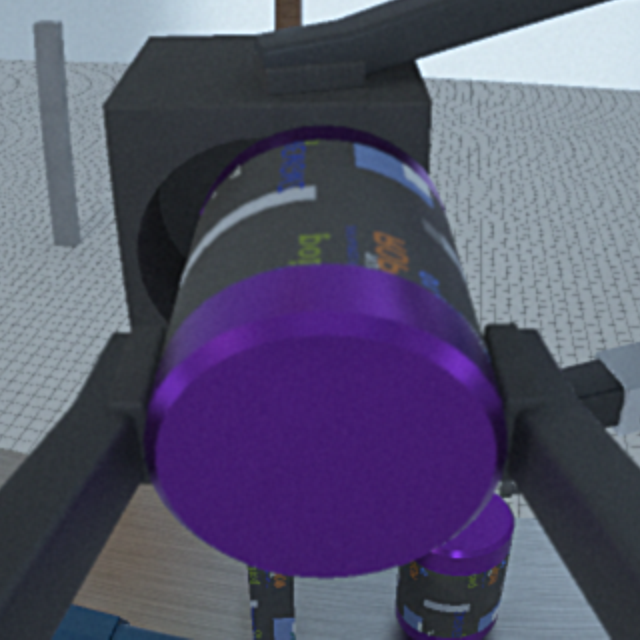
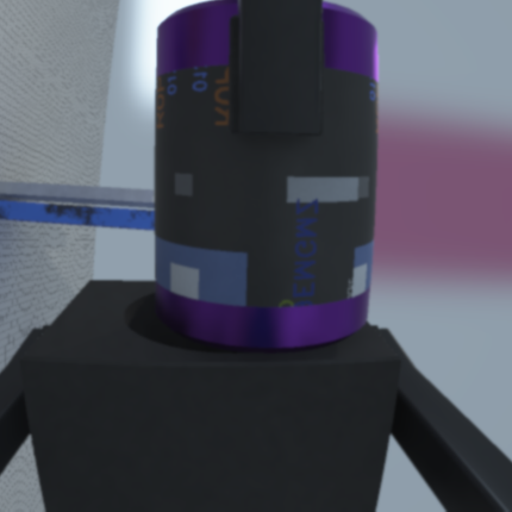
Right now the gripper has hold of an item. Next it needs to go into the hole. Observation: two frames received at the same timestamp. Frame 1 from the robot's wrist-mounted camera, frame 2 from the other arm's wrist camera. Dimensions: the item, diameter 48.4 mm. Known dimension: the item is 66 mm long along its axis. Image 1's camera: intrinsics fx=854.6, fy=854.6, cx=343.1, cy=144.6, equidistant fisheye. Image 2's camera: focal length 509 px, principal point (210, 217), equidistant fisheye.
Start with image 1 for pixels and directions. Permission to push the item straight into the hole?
No. Shift the item 10.8 mm to the left and 7.3 mm away from the viewer. Then guide it straight in.
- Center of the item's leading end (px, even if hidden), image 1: (323, 237)
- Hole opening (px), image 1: (268, 261)
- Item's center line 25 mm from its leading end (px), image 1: (324, 306)
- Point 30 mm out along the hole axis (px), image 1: (260, 348)
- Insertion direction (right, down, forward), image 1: [-0.03, -0.38, 0.92]
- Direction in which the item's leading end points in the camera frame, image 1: [-0.03, -0.37, 0.93]
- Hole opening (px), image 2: (230, 311)
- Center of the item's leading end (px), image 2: (261, 316)
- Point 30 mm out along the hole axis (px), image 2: (231, 192)
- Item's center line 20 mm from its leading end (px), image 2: (264, 230)
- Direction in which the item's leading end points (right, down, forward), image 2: [-0.01, 0.99, 0.13]
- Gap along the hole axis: 2.5 mm
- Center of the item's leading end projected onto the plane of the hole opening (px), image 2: (261, 326)
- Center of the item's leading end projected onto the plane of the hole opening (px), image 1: (323, 231)
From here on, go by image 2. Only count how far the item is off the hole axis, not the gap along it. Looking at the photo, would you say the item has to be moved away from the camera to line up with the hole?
Yes
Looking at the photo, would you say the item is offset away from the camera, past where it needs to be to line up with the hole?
No
